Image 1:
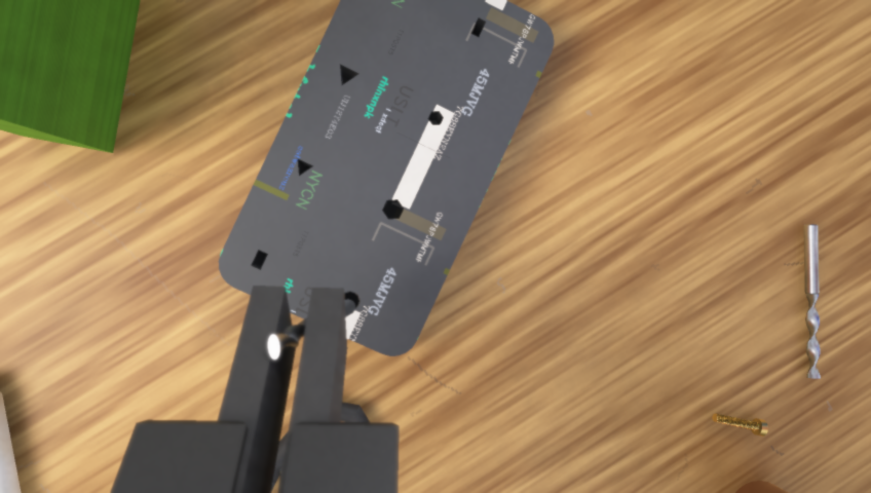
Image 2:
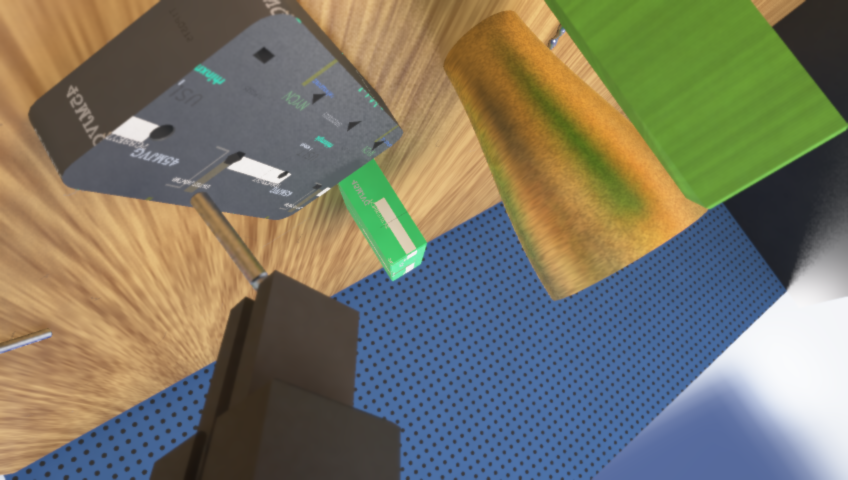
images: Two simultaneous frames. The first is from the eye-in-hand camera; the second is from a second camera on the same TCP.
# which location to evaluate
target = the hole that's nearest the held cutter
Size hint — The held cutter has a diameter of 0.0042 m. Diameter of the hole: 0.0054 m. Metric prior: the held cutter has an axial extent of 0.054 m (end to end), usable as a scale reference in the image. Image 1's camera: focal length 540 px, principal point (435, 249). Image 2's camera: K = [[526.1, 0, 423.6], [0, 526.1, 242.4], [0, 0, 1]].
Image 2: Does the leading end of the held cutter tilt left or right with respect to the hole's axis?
Left
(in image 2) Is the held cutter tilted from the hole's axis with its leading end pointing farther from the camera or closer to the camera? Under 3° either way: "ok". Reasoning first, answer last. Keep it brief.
Leading end at (198, 196)
20 mm back along its center line: (248, 265)
If it were straight, that would be at (242, 273)
The difference has a component of 2.7 px closer to the camera
At about 1.16 px/mm, that's 2.7 / 1.16 = 2.3 mm
Its tail end leans asin(2.3 / 20) = 7° that way, so its leading end points farther from the camera
Final answer: Farther
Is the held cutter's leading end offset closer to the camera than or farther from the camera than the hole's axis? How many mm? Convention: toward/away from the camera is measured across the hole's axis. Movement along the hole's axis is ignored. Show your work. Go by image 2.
Leading end at (198, 196), hole at (162, 132)
Gap along the axis ≈ 16.9 mm
Pushed straight in, it lands at (162, 135)
Its miss has a component of 2.0 px farther from the camera
Scale that way ≈ 2.38 px/mm
Offset = 2.0 / 2.38 = 0.8 mm
Final answer: 0.8 mm farther
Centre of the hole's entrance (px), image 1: (350, 300)
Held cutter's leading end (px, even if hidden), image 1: (348, 307)
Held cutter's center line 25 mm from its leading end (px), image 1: (321, 321)
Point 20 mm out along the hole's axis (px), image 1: (344, 309)
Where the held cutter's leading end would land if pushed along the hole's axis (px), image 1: (352, 299)
